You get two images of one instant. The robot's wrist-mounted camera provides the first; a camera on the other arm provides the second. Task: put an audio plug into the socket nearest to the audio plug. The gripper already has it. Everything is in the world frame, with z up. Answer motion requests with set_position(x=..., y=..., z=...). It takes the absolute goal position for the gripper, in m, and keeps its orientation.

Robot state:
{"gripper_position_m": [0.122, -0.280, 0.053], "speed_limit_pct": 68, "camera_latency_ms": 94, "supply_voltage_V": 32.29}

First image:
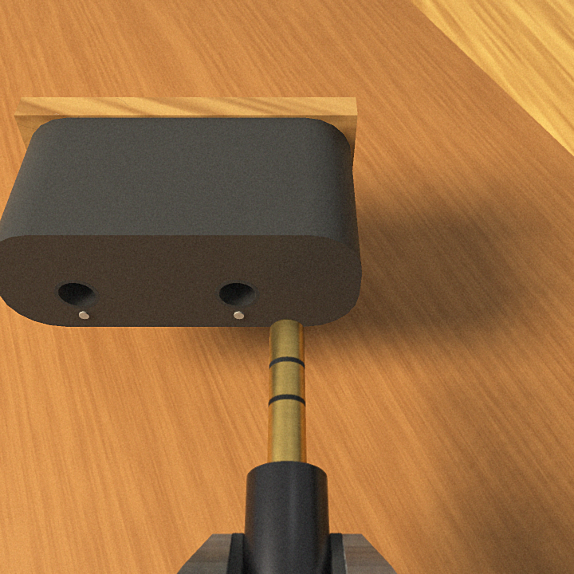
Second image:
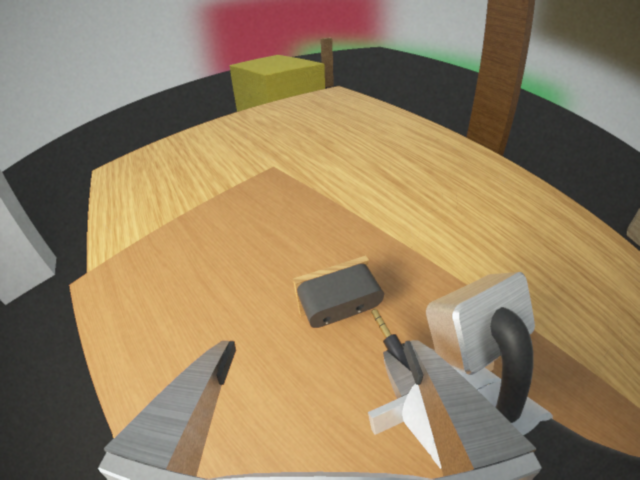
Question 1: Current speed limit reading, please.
68%
